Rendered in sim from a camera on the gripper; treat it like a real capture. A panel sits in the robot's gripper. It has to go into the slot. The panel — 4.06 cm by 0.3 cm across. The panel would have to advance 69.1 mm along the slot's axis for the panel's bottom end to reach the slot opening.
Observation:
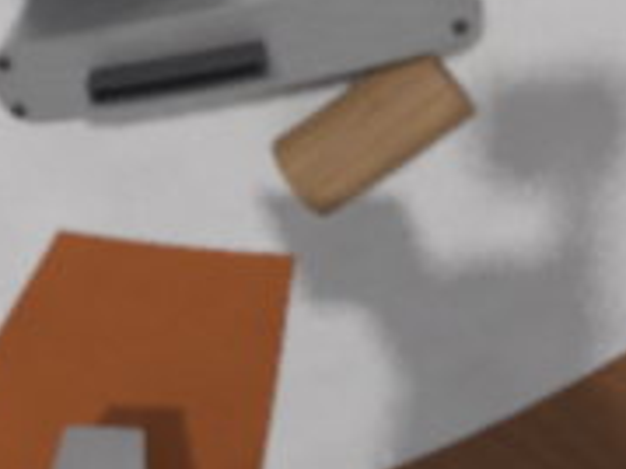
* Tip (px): (174, 250)
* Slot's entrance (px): (176, 83)
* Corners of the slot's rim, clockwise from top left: (92, 89), (259, 61), (262, 73), (95, 101)
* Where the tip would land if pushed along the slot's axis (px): (190, 76)
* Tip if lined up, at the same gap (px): (155, 257)
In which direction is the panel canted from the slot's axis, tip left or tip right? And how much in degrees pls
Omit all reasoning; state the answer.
Right, 8.0 degrees
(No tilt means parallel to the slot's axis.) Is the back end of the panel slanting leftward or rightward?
It slants leftward.
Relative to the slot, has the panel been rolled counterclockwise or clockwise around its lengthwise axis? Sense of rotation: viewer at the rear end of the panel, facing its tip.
Clockwise
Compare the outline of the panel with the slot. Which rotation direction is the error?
Clockwise
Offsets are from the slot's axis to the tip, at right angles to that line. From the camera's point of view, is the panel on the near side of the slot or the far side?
The near side.
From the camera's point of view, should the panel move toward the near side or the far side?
Toward the far side.
